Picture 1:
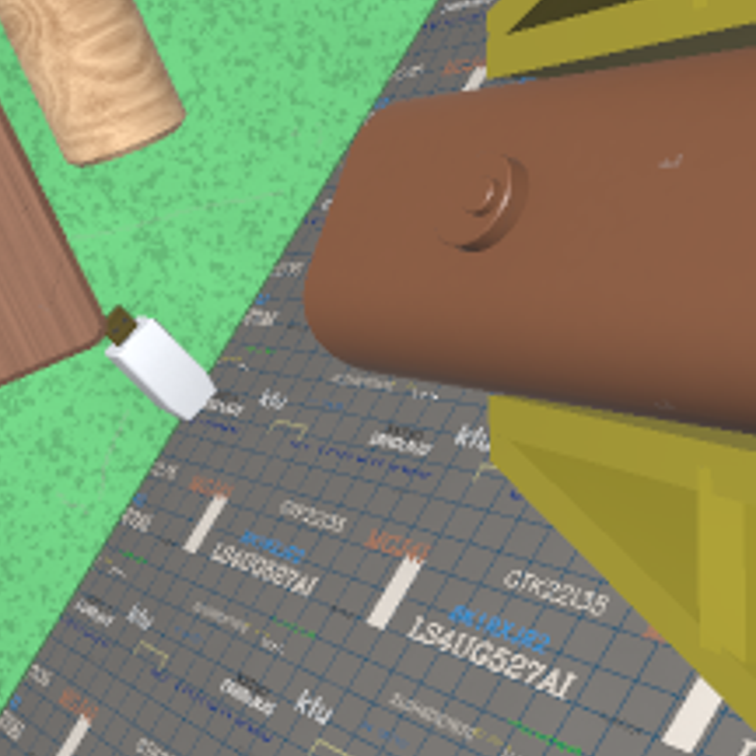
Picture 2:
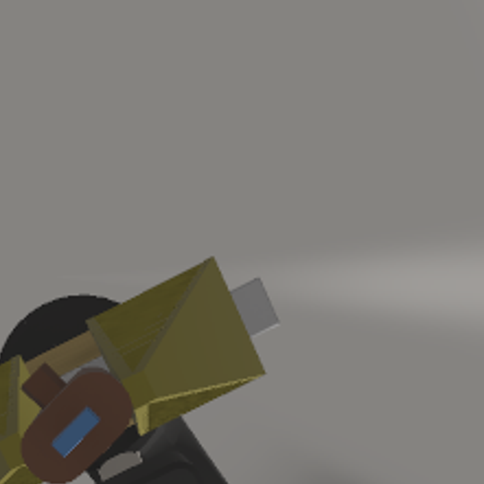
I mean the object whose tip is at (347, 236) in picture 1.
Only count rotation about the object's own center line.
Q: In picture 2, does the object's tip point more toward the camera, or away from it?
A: Toward

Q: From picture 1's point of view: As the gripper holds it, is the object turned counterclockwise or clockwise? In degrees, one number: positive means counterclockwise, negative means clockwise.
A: -19.4

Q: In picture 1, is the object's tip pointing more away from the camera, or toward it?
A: Away

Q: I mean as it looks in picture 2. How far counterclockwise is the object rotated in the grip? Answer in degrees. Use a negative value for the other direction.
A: 19.4
